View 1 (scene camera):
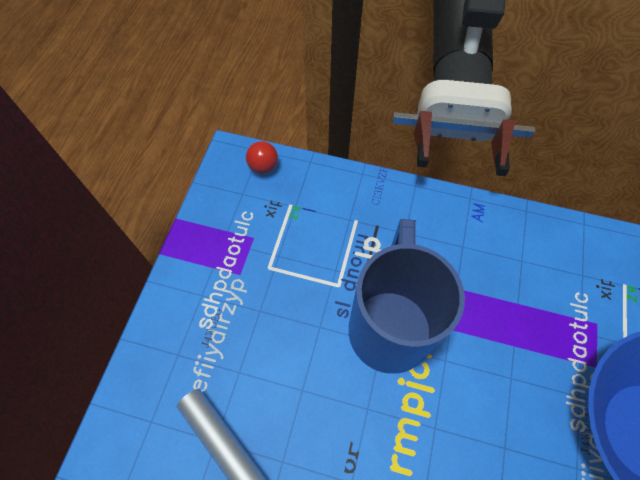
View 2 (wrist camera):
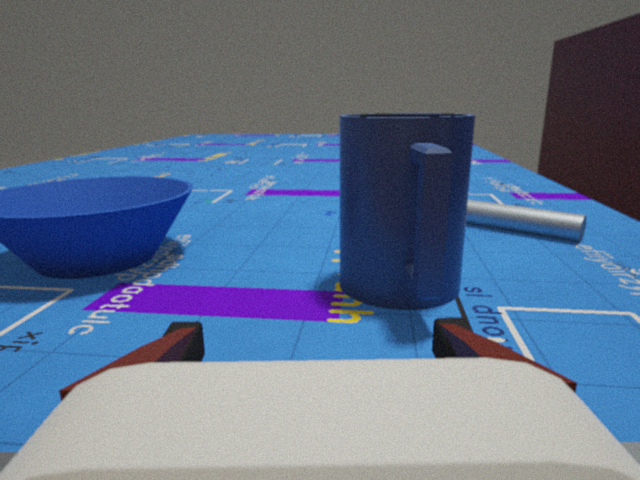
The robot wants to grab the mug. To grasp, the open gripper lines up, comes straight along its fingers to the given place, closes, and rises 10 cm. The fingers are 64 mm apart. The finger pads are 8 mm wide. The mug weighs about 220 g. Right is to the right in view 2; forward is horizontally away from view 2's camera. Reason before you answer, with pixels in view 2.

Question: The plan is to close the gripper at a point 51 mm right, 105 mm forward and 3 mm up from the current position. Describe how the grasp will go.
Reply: Open fingertips: (357, 226) and (485, 224)
Their height above the table: 49 mm
Way in: clear.
The fingers overlap it by 22 mm from their tips.
Width at the pads: 11 mm
Once gripped, the pads press on it head-on.
Weight: about 220 g
Center of mass: (403, 217)
The pads can hold that.
Answer: It's held firmly, and lifts cleanly.
